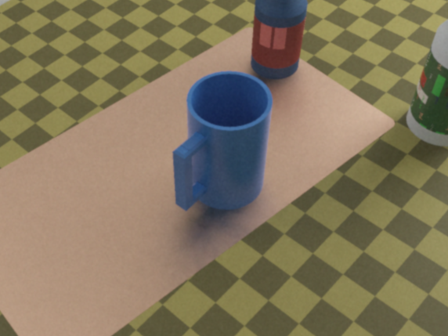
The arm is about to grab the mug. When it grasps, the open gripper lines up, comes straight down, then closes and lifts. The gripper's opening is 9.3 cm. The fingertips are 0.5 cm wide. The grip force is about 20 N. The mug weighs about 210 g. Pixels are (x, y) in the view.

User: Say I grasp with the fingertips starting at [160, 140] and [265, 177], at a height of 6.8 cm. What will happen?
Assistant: It's held firmly, and lifts cleanly.
